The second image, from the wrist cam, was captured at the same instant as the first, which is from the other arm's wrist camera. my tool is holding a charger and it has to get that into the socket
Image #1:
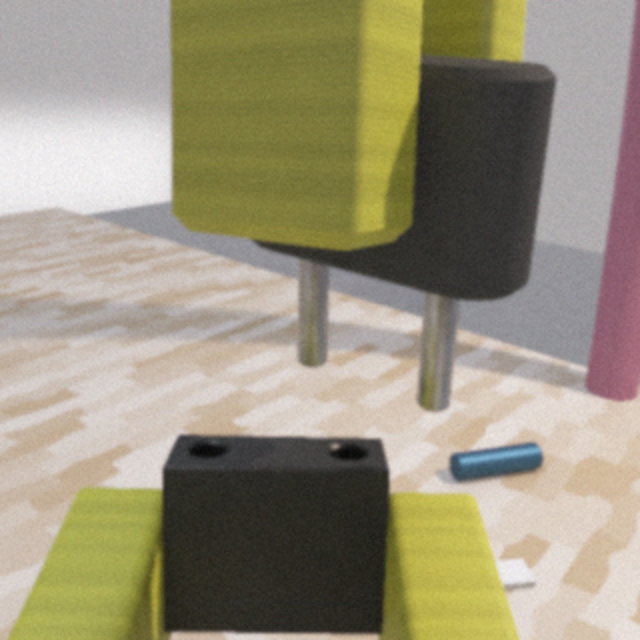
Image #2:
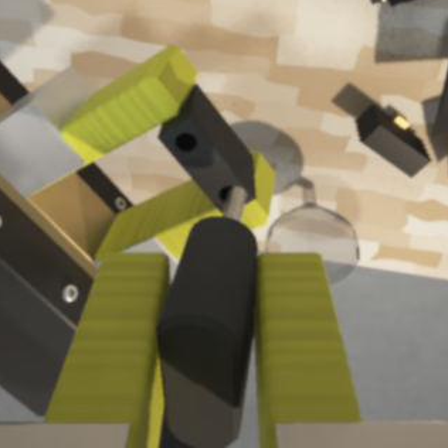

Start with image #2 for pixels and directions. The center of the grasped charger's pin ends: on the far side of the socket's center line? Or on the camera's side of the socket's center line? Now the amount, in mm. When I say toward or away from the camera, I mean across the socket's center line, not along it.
Far side, 9.1 mm
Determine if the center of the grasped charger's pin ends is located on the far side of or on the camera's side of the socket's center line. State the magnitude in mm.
Far side, 9.1 mm
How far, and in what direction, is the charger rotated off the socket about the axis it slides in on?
35.2 degrees clockwise
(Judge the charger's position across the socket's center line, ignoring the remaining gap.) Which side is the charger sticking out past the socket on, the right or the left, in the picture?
right
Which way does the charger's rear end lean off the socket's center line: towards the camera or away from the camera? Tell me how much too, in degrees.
Away, 6.5°
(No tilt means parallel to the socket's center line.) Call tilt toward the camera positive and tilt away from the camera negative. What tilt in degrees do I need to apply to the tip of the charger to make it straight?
-6.5°
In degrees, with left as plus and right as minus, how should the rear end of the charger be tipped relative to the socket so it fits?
-9.4°
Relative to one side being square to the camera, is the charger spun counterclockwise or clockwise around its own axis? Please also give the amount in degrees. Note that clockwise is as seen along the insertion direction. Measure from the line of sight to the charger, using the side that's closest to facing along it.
Counterclockwise, 9.6°
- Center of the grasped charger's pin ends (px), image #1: [369, 382]
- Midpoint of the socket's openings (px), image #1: [278, 450]
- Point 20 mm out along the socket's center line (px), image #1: [281, 306]
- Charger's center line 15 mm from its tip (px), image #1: [374, 280]
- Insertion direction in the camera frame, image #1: [-0.03, 0.99, 0.16]
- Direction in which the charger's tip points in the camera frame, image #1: [-0.02, 0.94, 0.35]
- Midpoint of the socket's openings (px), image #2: [208, 169]
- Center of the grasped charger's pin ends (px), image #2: [237, 222]
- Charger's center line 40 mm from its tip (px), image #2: [201, 378]
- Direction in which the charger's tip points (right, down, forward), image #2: [0.16, -0.47, 0.87]
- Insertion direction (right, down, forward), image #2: [-0.01, -0.38, 0.92]
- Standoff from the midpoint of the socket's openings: 9.5 mm
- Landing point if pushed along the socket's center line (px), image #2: [237, 200]
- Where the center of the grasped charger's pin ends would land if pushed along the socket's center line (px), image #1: [366, 449]
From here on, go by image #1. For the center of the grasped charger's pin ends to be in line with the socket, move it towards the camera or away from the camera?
Towards
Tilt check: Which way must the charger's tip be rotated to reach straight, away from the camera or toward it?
The tip must be rotated 11.4° toward the camera.
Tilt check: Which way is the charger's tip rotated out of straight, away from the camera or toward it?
The tip is rotated 11.4° away from the camera.
